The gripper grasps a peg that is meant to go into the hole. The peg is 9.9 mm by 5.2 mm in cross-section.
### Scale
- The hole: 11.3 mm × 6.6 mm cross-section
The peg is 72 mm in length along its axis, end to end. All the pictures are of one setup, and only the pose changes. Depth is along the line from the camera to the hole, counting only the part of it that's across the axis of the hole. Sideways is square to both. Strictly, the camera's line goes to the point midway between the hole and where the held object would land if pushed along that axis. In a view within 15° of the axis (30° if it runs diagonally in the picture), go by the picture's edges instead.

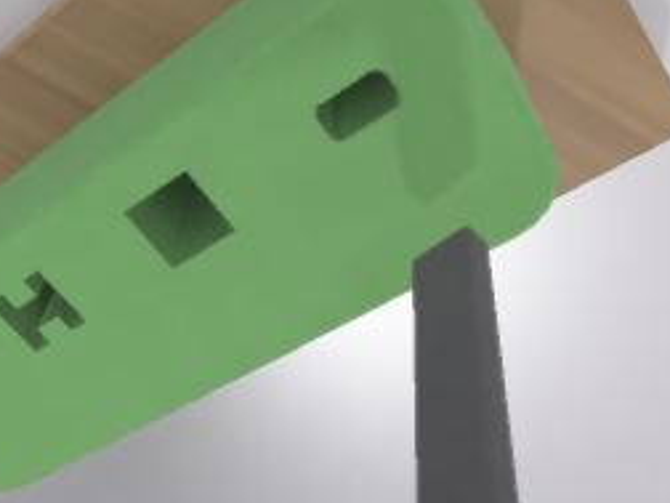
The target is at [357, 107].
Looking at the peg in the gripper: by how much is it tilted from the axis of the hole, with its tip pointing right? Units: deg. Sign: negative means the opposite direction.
4
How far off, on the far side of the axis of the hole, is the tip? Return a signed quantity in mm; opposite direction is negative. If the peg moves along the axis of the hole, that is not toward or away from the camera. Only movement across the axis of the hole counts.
19.6
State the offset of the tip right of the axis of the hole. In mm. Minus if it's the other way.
9.6
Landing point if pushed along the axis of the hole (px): [441, 215]

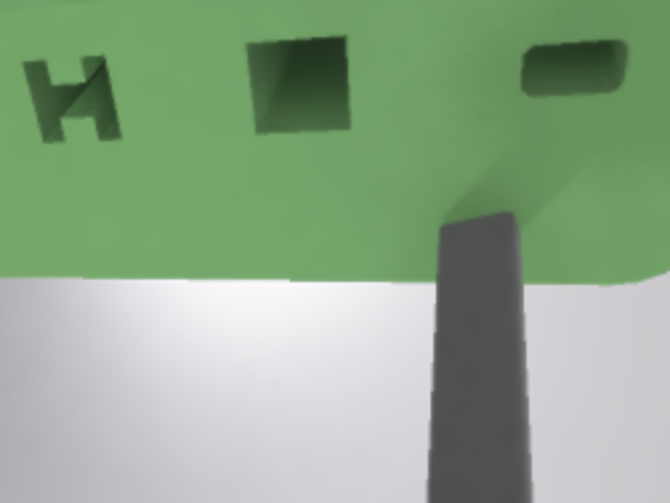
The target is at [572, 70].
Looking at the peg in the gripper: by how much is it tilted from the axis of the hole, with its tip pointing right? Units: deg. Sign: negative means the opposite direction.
1
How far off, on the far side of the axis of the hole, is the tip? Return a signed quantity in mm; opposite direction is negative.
20.4
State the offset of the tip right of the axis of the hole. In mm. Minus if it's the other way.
-12.3
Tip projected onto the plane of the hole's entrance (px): [479, 227]

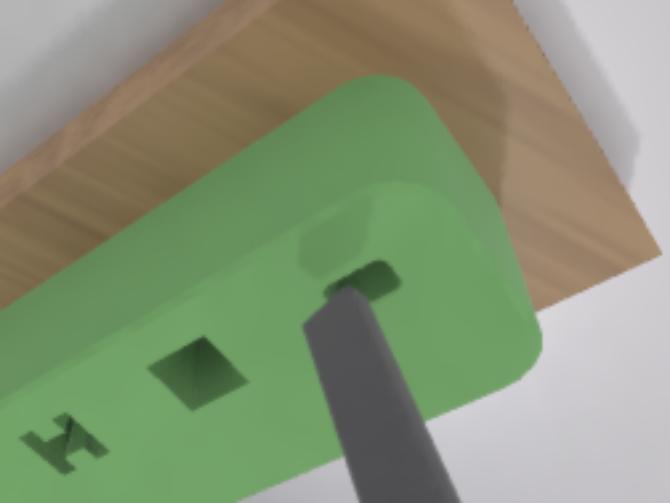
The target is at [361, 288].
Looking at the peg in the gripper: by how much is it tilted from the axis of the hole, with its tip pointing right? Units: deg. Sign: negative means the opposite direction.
-10
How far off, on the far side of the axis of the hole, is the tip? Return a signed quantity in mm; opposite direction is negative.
-1.7
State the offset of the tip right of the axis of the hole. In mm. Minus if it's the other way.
-4.3
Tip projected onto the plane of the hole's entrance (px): [333, 282]

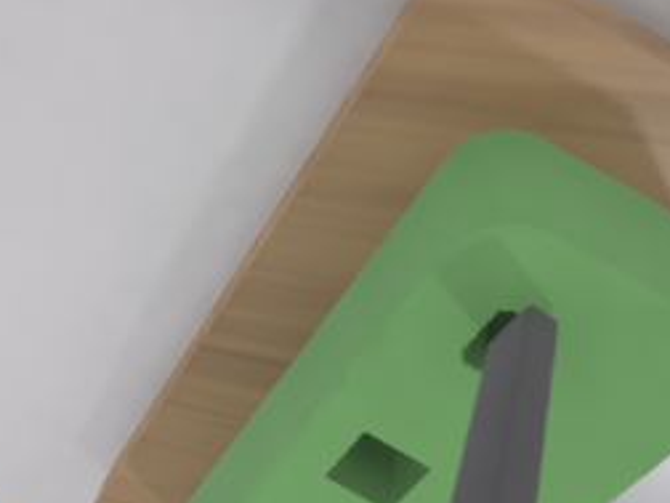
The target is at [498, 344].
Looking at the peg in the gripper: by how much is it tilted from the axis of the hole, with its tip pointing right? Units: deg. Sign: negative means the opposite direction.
7
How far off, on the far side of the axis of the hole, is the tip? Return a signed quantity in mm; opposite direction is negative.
-2.6
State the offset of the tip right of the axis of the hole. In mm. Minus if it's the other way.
3.3
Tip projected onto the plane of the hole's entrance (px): [522, 328]

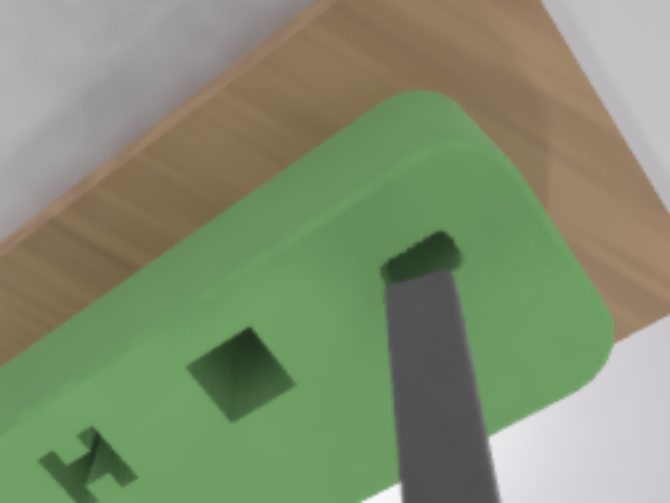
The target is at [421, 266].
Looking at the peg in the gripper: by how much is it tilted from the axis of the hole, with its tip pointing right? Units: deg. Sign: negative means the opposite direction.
7
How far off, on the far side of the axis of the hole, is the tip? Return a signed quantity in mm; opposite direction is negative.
2.3
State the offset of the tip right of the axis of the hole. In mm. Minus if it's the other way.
-1.3
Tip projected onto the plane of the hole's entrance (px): [417, 282]

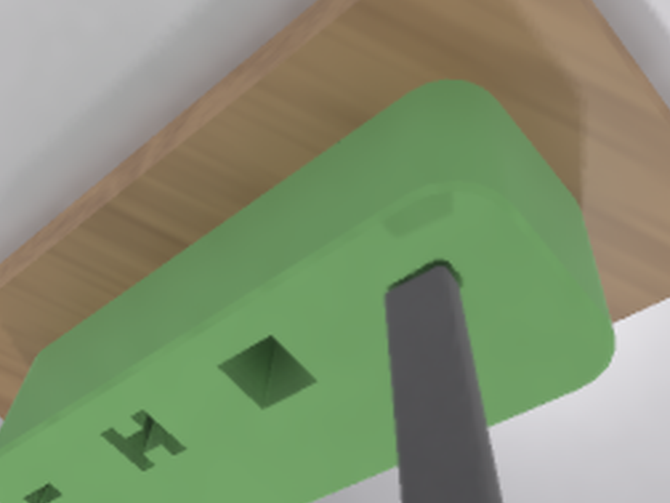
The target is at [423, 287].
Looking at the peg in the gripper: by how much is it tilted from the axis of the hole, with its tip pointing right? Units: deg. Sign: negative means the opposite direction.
-4
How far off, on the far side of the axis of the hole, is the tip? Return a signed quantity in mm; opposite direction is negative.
-6.9
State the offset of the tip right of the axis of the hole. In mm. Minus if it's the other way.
-0.4
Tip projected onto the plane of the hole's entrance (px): [420, 251]

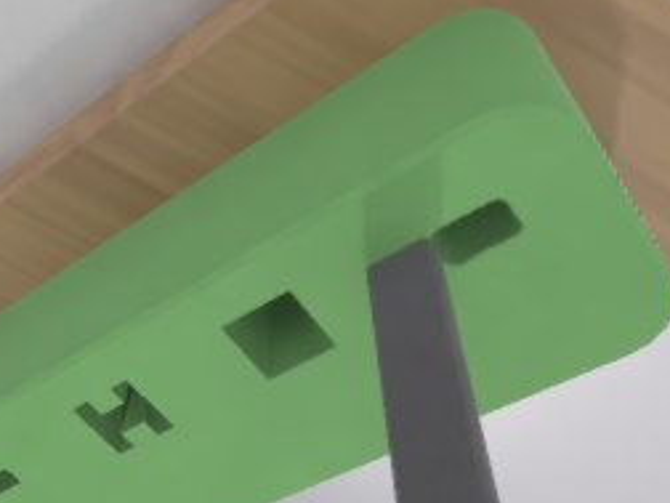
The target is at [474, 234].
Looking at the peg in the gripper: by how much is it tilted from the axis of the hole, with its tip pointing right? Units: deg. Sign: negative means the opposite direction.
-1
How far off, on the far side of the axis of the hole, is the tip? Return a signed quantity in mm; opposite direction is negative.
2.3
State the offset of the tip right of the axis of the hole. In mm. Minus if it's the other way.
-10.1
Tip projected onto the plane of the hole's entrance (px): [402, 263]

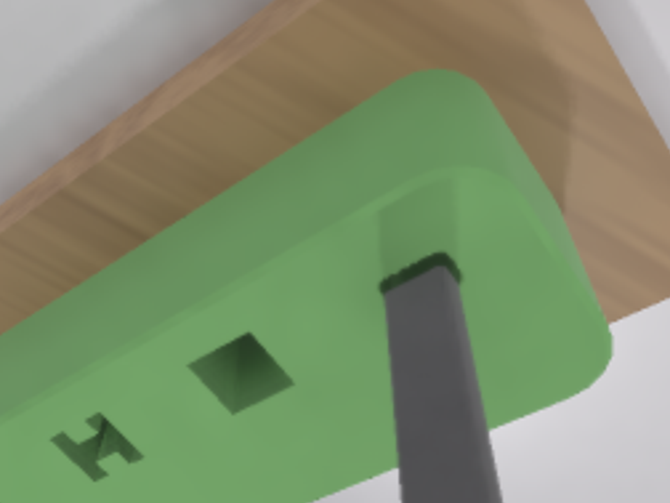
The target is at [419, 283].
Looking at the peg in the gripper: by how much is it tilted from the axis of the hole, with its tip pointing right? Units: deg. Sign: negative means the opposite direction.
0
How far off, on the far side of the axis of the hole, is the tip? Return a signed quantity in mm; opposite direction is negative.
0.0
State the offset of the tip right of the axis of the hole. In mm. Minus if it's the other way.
0.0
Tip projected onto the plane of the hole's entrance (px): [419, 283]
